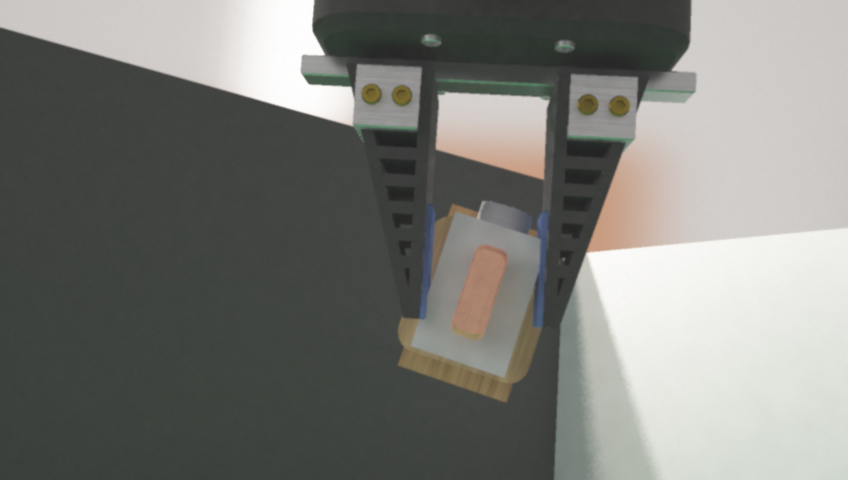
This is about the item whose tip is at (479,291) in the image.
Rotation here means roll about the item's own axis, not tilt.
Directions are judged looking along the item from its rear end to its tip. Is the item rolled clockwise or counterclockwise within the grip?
counterclockwise
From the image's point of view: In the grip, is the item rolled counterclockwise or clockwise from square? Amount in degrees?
clockwise, 15°
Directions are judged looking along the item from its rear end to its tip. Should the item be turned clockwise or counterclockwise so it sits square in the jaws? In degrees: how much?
clockwise, 15°
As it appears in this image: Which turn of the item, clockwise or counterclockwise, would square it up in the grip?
counterclockwise
